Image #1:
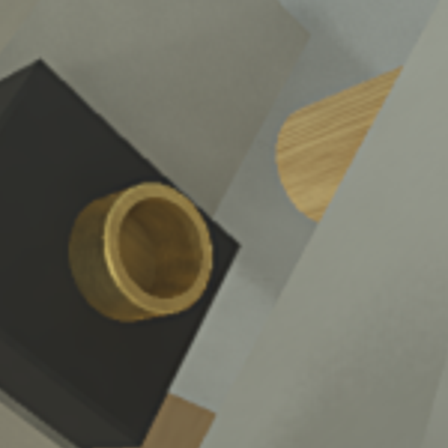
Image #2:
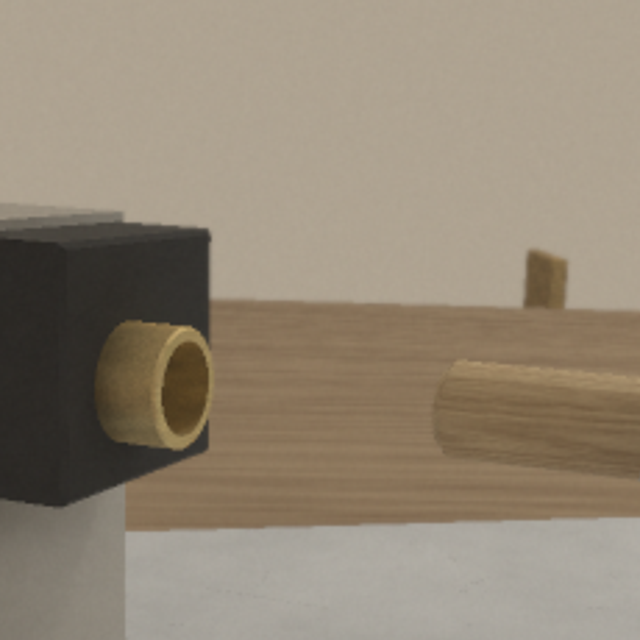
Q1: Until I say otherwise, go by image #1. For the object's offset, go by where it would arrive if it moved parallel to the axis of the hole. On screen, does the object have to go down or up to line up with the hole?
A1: Down
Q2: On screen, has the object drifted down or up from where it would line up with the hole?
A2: Up
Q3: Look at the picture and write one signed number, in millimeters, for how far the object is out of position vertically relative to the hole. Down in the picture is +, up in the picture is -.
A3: -3.7 mm
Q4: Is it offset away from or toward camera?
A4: Toward
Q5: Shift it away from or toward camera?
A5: Away
